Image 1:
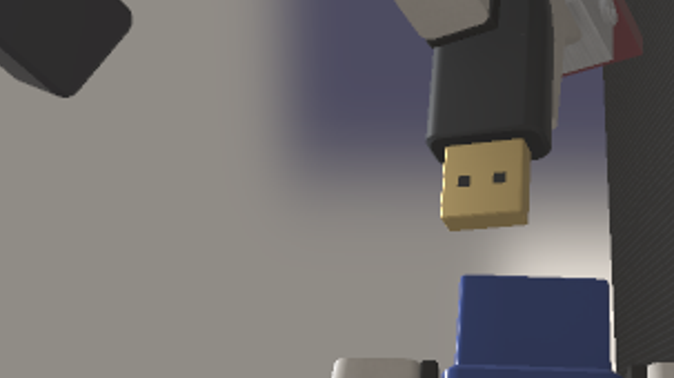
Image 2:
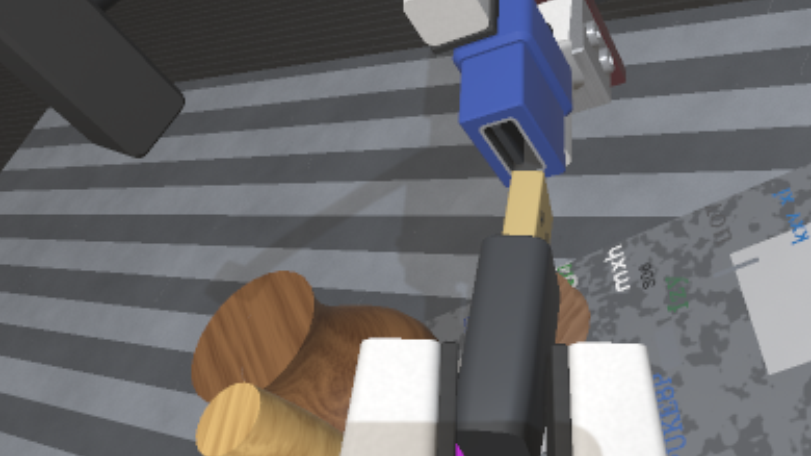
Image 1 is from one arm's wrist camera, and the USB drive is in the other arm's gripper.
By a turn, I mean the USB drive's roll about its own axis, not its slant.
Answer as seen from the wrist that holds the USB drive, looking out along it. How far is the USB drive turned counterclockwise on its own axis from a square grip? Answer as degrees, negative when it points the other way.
10.9

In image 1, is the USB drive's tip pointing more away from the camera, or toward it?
toward
